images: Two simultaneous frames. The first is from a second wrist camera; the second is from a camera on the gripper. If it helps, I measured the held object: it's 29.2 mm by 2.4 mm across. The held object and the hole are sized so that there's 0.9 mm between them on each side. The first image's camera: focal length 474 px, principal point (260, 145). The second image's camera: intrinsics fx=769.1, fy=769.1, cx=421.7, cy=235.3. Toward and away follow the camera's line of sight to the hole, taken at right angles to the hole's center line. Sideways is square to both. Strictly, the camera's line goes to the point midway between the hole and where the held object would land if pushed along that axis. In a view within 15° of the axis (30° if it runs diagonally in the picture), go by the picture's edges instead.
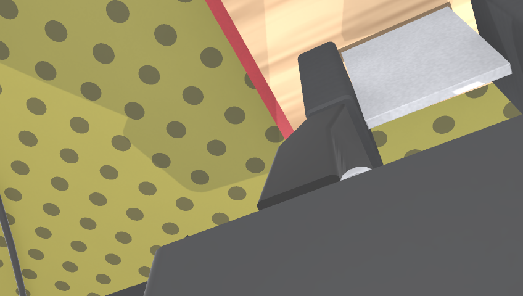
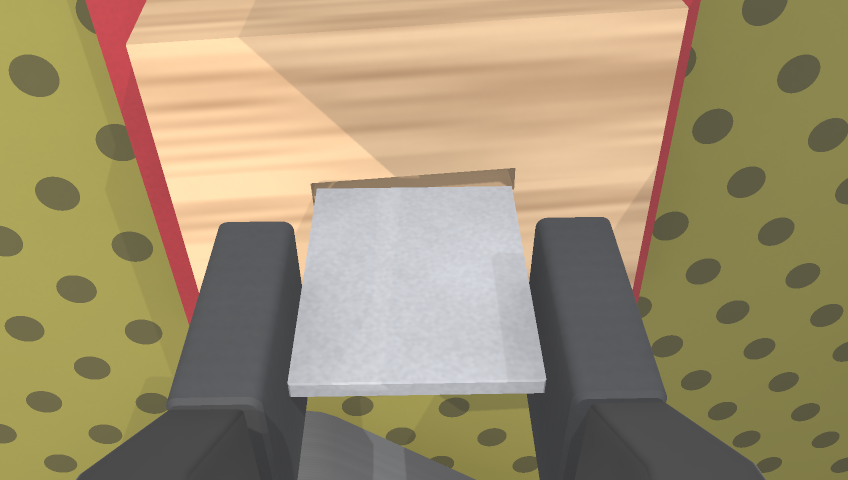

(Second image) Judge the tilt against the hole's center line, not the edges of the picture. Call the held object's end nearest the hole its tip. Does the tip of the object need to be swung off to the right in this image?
No.
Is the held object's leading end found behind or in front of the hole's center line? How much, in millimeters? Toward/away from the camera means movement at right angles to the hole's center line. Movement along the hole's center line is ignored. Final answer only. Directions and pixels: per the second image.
Behind, 0.3 mm
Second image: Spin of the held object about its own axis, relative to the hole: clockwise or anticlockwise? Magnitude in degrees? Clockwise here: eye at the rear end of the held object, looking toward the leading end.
Clockwise, 1.4°
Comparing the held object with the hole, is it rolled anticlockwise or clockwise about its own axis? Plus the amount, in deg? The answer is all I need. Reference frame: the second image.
Clockwise, 1.4°
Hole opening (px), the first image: (393, 33)
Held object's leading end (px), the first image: (394, 33)
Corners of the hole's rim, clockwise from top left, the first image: (336, 50), (449, 1), (454, 15), (342, 62)
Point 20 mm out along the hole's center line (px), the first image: (406, 65)
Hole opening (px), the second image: (414, 186)
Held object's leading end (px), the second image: (414, 193)
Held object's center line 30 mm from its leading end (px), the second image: (416, 340)
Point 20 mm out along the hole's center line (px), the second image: (426, 274)
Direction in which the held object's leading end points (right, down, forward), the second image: [-0.02, -0.64, 0.77]
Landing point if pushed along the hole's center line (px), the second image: (413, 188)
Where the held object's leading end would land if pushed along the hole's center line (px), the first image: (393, 32)
